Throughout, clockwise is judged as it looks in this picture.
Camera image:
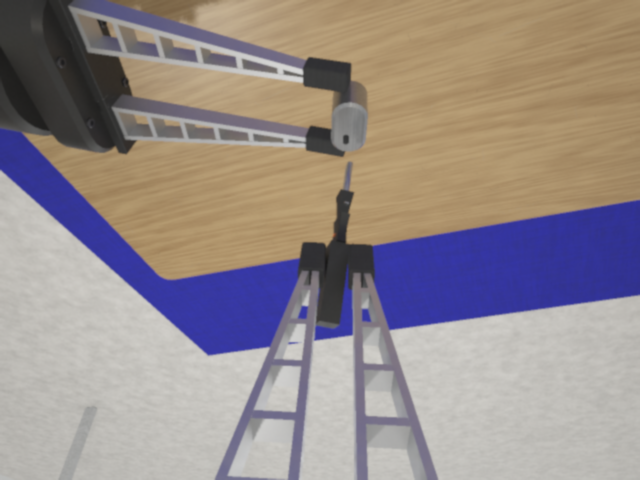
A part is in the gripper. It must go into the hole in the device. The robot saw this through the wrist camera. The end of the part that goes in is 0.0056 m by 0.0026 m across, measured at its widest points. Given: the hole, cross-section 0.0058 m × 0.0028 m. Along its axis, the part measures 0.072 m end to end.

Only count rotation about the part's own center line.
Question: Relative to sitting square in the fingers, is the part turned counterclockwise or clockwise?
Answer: Clockwise
